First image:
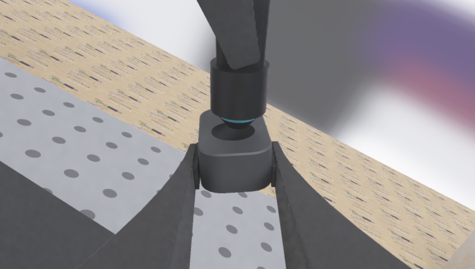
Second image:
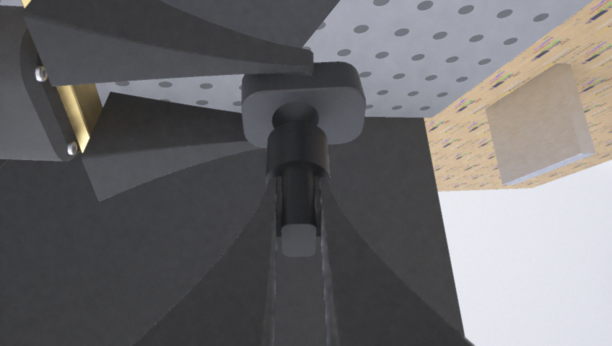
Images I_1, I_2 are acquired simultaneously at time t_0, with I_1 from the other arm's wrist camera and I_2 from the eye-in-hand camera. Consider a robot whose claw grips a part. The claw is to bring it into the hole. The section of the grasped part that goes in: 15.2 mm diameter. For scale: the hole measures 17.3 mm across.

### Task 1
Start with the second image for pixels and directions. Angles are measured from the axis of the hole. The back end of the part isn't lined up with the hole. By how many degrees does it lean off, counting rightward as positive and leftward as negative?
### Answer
-4°
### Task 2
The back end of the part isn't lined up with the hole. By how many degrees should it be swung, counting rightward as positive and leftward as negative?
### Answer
+4°
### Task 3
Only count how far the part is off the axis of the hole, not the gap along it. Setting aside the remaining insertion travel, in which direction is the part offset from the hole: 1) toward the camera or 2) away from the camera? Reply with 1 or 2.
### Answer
2
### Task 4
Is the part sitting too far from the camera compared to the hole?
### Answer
Yes
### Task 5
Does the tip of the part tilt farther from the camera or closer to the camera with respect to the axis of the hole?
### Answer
Closer
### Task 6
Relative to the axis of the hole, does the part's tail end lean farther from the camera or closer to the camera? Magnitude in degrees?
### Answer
Farther, 3°
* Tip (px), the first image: (237, 123)
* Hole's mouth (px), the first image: (233, 130)
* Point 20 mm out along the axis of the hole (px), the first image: (231, 81)
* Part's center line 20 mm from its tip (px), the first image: (239, 75)
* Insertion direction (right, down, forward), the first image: [0.03, 0.90, 0.43]
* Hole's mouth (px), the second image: (295, 120)
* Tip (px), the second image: (297, 128)
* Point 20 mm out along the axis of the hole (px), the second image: (300, 159)
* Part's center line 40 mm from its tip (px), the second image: (298, 220)
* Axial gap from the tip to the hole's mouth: 2.7 mm
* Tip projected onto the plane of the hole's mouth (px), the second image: (296, 124)
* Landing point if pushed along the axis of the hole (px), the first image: (237, 130)
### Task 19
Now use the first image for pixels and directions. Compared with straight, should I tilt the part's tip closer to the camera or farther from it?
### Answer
Closer to the camera.
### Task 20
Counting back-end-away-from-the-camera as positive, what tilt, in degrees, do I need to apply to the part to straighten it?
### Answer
4 degrees
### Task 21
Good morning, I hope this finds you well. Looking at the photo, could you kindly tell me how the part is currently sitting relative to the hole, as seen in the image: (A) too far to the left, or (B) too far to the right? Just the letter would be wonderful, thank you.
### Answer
B
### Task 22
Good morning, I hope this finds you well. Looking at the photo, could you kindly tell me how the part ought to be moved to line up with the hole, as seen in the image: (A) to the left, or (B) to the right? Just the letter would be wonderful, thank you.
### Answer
A
